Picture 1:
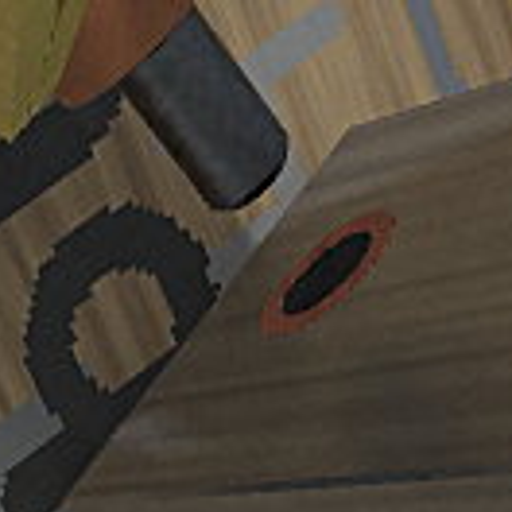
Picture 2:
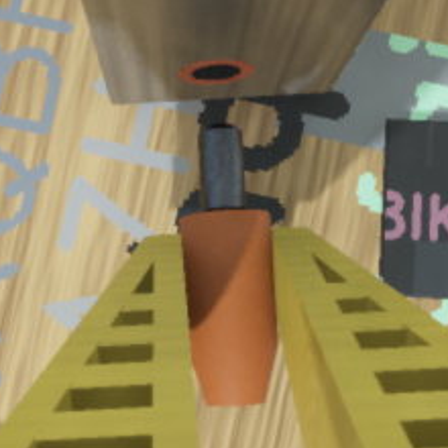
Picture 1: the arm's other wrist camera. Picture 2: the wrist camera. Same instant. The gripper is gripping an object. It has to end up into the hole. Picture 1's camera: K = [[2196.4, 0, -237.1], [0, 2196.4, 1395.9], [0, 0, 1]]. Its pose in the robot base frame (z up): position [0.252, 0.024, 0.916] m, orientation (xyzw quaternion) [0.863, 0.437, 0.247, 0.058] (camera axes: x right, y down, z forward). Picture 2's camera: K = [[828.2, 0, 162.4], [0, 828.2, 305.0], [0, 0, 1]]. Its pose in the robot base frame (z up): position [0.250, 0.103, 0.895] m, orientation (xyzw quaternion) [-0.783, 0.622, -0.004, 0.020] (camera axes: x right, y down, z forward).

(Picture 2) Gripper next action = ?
It's lined up and straight, so slide it straight in.

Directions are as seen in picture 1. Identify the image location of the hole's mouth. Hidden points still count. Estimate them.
x=326, y=274

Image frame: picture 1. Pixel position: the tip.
x=257, y=183

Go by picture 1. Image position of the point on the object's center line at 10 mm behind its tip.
x=151, y=40

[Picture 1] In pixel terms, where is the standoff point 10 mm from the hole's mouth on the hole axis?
x=225, y=138

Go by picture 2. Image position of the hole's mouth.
x=216, y=72

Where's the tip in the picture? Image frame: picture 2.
x=219, y=127

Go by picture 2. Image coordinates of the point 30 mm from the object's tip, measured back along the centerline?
x=233, y=373

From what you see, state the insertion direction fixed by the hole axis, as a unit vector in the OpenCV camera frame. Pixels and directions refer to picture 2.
[-0.06, -1.00, 0.04]

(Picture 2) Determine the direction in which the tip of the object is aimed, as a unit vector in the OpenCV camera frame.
[-0.06, -1.00, 0.04]

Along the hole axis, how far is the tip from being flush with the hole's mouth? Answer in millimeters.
6.8 mm

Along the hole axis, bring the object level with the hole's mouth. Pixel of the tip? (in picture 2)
x=215, y=72

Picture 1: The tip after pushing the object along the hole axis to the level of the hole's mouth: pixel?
x=324, y=274
